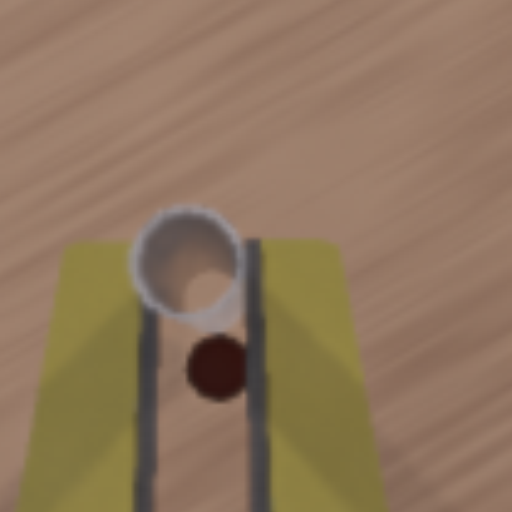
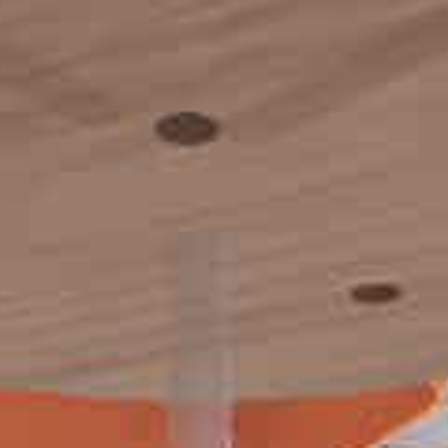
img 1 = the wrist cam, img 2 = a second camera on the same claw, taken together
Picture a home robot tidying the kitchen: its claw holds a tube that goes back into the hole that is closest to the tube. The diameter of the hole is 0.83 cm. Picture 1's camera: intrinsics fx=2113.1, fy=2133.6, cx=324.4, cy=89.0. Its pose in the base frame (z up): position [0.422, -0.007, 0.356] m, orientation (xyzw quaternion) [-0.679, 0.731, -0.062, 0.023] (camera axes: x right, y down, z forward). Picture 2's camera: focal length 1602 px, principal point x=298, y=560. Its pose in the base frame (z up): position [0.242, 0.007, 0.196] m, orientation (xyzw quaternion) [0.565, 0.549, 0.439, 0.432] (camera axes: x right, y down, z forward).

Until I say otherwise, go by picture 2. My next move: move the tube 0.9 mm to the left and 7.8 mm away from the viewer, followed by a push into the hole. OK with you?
No. That move goes the wrong way. Move the tube 0.9 mm to the left and 7.8 mm toward the viewer. Then push it straight in.
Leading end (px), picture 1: x=212, y=300
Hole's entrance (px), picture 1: x=219, y=368
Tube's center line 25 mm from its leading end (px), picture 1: x=208, y=294
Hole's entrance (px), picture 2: x=187, y=129
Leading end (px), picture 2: x=195, y=244
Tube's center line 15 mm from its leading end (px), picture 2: x=198, y=356
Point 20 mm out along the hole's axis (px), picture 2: x=188, y=279
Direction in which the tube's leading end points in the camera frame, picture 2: [-0.04, -0.97, 0.24]
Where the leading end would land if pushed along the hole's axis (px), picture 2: x=194, y=160
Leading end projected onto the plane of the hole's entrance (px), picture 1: x=212, y=302
